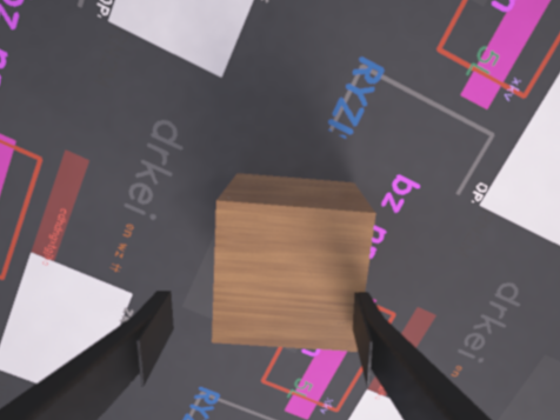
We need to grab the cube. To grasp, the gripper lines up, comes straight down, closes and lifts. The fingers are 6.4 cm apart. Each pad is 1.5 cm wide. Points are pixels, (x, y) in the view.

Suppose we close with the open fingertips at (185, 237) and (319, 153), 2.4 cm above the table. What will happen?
It slips out as the fingers close.
